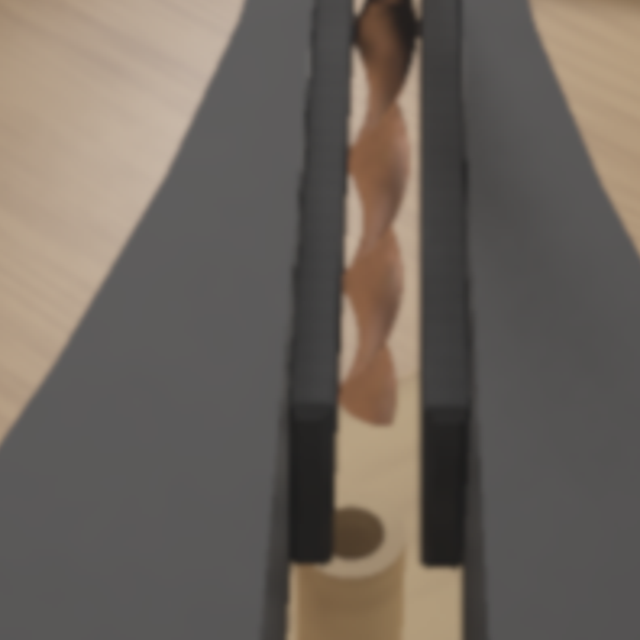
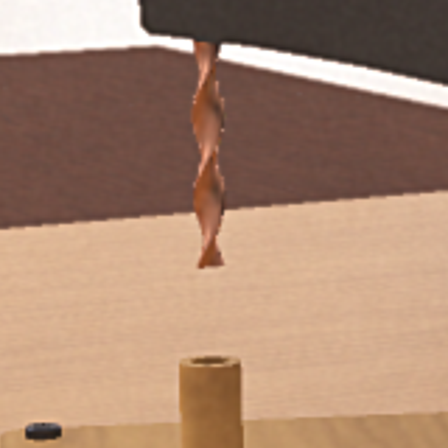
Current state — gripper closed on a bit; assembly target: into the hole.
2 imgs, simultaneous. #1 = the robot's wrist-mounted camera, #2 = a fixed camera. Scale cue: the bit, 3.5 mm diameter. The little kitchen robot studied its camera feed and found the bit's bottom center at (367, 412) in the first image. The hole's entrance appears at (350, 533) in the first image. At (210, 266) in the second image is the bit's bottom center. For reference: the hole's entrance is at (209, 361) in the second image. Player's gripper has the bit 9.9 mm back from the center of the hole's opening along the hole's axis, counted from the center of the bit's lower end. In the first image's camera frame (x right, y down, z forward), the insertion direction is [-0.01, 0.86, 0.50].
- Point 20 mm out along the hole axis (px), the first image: (354, 283)
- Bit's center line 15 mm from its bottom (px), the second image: (208, 123)
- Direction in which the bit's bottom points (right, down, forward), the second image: [0.02, 0.98, 0.21]
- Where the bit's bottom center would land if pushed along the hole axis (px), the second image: (213, 359)
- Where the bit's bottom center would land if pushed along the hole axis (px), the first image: (365, 532)
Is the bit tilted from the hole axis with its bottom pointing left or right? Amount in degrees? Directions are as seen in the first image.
1° left
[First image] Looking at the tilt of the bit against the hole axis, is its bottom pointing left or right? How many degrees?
1° left
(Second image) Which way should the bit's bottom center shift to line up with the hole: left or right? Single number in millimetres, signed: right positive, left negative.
0
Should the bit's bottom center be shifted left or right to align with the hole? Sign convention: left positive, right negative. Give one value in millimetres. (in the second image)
0
